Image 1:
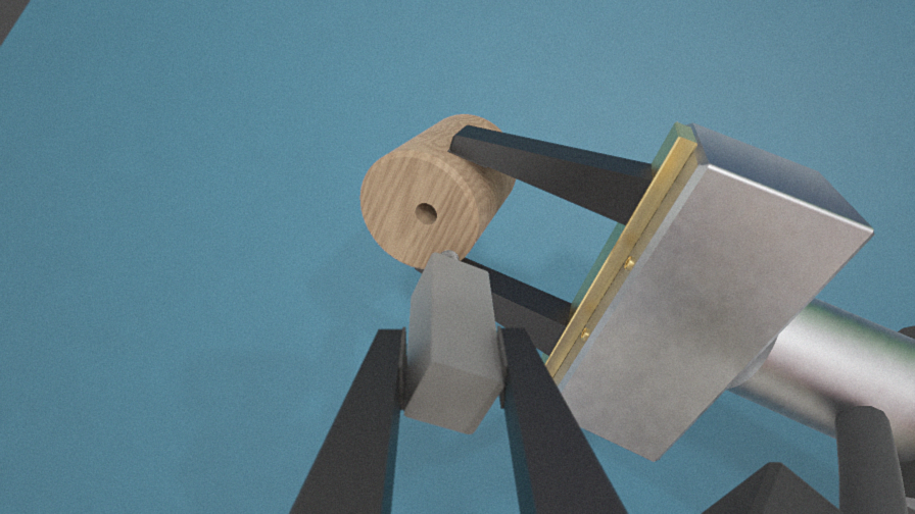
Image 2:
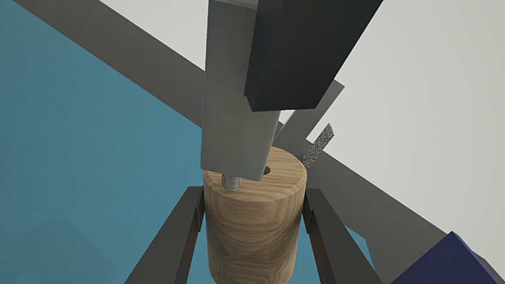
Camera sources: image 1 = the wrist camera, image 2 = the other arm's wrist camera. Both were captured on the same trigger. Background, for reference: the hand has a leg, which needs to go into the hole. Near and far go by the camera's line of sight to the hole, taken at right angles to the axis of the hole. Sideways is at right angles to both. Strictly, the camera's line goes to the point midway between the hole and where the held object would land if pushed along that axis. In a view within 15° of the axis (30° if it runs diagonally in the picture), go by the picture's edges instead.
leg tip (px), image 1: (448, 258)
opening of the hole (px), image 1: (426, 213)
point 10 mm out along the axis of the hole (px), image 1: (414, 225)
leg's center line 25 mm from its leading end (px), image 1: (449, 296)
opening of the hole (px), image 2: (261, 169)
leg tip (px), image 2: (231, 183)
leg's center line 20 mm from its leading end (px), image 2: (236, 150)
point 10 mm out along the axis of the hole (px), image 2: (262, 150)
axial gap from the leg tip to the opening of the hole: 1.9 mm
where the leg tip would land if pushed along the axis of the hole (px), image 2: (231, 187)
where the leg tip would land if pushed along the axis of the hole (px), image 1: (450, 256)
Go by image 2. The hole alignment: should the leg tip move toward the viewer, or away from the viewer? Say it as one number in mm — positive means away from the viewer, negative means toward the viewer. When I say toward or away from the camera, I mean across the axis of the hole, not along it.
13.5
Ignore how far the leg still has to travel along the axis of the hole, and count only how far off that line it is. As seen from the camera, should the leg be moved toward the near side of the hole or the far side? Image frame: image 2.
far
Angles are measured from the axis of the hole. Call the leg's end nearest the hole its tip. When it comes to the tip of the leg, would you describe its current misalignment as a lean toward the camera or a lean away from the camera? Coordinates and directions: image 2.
Away
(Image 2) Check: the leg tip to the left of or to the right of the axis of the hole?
left
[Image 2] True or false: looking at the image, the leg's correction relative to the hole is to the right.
True
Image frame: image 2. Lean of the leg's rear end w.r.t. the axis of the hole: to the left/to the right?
right
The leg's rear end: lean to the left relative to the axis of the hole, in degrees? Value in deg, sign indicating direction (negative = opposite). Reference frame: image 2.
-7
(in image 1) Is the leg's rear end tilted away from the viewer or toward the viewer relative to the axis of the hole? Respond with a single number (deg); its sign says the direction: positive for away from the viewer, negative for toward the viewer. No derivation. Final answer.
-14
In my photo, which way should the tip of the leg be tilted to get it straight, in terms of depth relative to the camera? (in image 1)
Toward the camera
